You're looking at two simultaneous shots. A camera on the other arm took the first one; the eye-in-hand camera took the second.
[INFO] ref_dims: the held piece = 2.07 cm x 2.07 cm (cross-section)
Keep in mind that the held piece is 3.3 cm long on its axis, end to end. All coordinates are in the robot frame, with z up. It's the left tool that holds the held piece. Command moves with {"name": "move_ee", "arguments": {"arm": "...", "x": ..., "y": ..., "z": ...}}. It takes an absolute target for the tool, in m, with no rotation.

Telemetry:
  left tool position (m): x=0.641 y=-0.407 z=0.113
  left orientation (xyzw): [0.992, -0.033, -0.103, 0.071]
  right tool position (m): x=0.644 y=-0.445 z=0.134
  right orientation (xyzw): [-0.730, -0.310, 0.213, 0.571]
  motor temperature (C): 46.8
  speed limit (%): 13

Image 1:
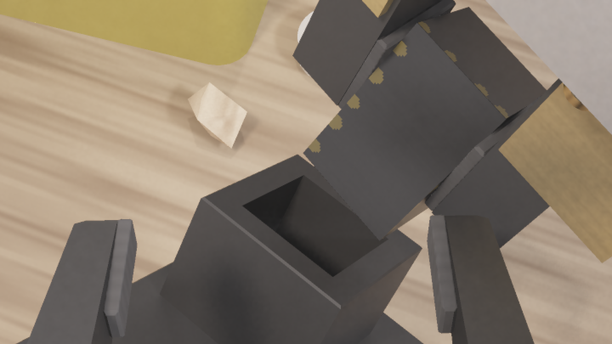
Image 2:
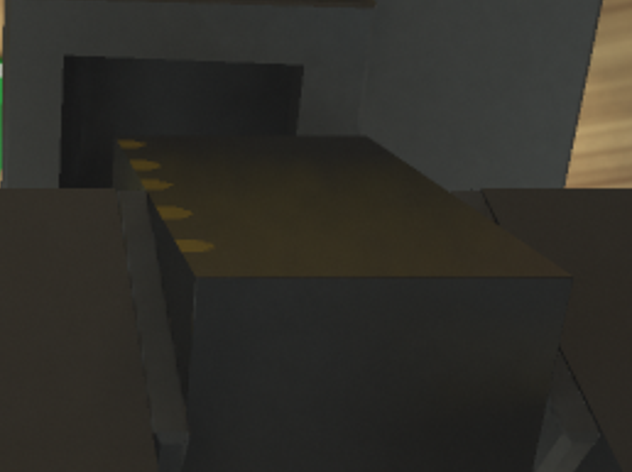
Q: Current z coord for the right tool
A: 0.134

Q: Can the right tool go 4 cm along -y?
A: {"name": "move_ee", "arguments": {"arm": "right", "x": 0.644, "y": -0.485, "z": 0.134}}
